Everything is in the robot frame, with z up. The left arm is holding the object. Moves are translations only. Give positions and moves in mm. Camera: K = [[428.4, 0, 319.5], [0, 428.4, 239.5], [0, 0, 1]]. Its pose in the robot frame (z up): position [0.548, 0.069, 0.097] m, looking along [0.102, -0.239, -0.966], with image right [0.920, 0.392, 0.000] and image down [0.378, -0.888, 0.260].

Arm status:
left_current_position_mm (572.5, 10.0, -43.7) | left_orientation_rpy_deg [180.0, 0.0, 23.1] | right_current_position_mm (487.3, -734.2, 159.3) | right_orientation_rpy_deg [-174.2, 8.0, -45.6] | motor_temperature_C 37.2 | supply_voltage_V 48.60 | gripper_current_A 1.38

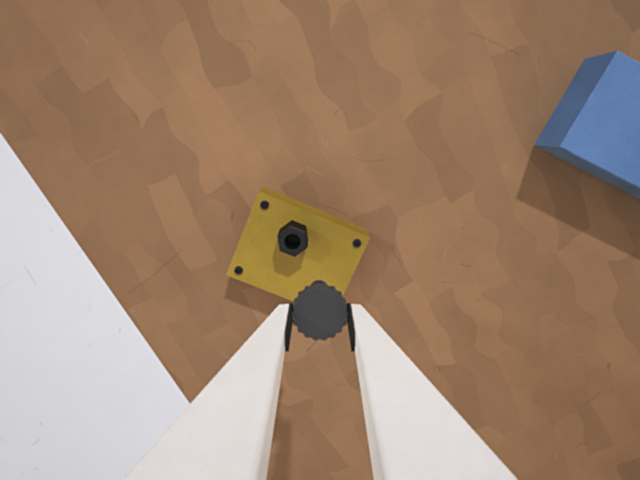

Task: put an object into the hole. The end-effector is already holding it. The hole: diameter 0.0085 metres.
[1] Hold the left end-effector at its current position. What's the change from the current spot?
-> (0.0, 0.0, 0.0)

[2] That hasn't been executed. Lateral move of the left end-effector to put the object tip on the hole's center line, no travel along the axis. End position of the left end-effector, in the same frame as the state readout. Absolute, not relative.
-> (557.9, 9.5, -43.7)
